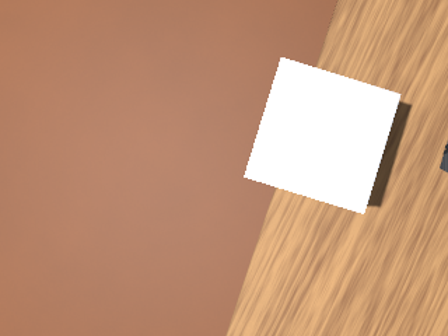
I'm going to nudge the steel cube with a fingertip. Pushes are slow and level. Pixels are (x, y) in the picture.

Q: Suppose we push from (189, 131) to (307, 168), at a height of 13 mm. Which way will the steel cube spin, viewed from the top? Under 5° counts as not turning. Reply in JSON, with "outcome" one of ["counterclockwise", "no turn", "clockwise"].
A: {"outcome": "counterclockwise"}

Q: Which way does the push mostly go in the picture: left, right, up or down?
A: right
